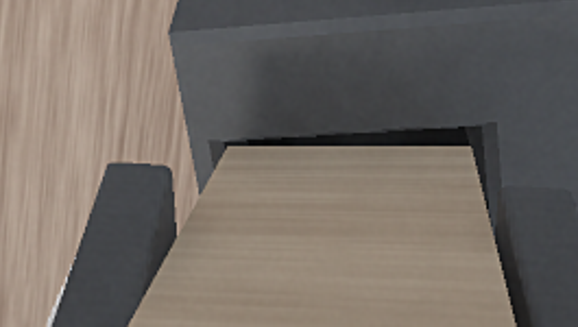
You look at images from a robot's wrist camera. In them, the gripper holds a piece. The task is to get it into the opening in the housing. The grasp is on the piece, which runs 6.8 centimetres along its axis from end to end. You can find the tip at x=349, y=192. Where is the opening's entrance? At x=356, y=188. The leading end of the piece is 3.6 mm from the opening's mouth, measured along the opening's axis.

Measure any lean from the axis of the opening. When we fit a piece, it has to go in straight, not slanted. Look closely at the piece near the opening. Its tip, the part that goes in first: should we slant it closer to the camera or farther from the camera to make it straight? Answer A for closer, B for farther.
A
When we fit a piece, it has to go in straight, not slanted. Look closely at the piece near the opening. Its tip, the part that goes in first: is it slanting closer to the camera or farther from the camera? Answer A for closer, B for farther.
B
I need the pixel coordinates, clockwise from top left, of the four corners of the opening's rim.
x=222, y=149, x=484, y=133, x=492, y=227, x=238, y=239
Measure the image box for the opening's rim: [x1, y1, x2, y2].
[222, 133, 492, 239]
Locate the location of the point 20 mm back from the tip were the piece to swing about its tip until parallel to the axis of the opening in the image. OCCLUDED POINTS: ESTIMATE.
x=356, y=299
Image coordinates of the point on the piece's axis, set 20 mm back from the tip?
x=341, y=252
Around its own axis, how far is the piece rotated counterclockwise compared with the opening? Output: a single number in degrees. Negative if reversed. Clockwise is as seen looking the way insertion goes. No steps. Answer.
-2
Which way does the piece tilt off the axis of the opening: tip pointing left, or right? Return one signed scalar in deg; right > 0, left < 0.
4
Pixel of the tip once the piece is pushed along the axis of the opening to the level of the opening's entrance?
x=348, y=176
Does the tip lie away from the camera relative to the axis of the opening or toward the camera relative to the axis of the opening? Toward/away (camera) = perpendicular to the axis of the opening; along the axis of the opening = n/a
Toward
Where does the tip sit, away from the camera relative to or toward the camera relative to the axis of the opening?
Toward
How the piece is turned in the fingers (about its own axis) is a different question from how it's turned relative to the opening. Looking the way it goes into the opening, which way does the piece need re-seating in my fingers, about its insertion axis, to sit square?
Clockwise
